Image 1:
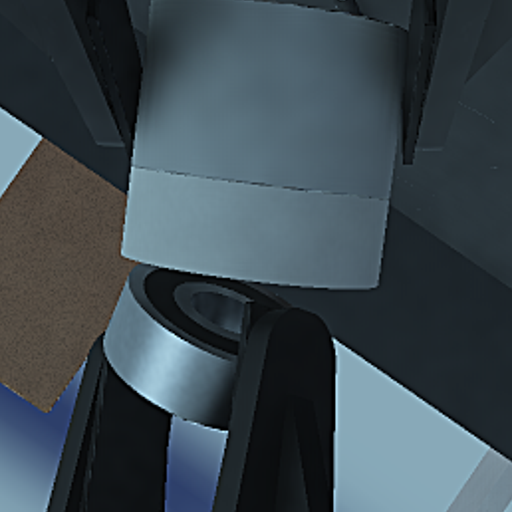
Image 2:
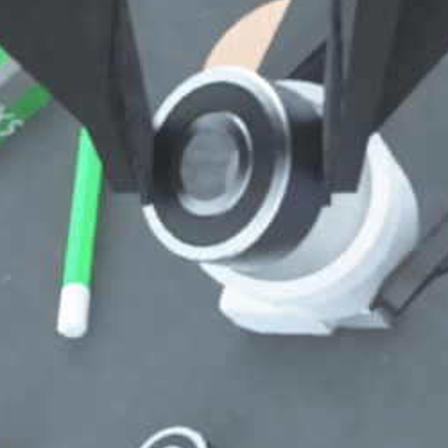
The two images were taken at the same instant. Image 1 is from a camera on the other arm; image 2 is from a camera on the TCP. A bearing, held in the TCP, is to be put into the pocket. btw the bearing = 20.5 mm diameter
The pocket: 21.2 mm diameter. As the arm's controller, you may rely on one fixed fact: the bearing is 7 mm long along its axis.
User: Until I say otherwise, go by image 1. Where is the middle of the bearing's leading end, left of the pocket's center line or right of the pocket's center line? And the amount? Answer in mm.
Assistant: 2 mm left

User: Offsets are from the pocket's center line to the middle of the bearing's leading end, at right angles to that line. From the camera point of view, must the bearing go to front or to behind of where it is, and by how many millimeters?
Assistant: To front, 1 mm

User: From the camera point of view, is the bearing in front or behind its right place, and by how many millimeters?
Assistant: Behind, 1 mm

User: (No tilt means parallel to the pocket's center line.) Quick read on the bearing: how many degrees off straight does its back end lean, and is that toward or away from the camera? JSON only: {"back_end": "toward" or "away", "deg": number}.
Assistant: {"back_end": "away", "deg": 17}

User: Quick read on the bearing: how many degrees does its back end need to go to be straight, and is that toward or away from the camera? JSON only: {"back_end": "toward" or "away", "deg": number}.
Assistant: {"back_end": "toward", "deg": 17}

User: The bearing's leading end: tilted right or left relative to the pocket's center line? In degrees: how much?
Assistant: 15° right

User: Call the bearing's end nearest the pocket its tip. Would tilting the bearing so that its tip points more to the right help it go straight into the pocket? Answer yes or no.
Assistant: no
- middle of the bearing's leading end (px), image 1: (228, 312)
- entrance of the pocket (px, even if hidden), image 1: (250, 268)
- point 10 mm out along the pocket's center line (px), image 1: (237, 370)
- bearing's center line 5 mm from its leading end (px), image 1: (209, 355)
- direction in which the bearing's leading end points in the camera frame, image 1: [0.39, -0.86, -0.33]
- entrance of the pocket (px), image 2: (279, 188)
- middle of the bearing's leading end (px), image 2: (253, 176)
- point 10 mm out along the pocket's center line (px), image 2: (255, 168)
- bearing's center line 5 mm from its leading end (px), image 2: (223, 168)
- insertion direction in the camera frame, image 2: [0.26, 0.13, 0.96]
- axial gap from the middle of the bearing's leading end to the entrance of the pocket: 5 mm
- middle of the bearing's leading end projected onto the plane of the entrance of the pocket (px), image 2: (264, 185)
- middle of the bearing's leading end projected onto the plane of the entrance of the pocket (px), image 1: (234, 265)

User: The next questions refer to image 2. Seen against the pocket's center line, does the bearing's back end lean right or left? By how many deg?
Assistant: 22° left

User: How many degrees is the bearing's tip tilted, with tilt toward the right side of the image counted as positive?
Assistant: 22°
